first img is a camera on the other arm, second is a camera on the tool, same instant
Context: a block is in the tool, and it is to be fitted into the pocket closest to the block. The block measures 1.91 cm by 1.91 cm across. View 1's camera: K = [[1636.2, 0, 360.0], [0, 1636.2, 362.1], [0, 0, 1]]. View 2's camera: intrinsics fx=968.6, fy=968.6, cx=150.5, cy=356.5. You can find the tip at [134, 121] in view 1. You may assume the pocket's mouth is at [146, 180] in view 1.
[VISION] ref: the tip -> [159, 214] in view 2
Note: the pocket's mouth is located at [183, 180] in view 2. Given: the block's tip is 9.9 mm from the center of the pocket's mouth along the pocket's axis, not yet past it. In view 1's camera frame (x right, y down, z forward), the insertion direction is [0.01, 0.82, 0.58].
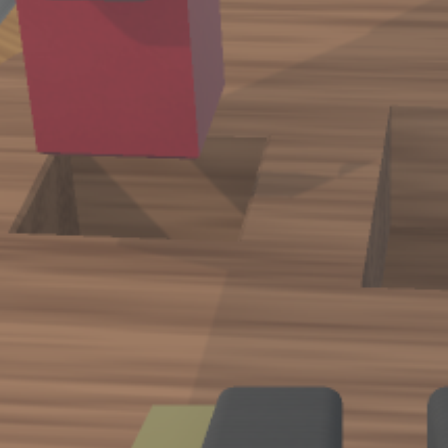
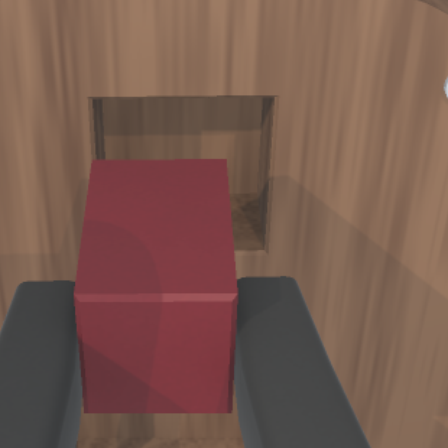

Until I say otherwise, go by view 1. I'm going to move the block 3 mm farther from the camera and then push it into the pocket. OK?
Yes. It's already straight, so go ahead.
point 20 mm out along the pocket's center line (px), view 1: [132, 32]
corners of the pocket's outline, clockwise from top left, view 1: [66, 127], [267, 133], [236, 239], [14, 230]
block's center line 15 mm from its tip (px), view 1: [123, 5]
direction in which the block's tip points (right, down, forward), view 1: [0.01, 0.82, 0.58]
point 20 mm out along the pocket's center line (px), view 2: [184, 252]
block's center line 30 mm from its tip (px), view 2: [157, 341]
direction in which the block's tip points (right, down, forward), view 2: [0.02, -0.64, 0.77]
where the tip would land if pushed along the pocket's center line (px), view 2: [160, 181]
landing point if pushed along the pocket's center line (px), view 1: [141, 193]
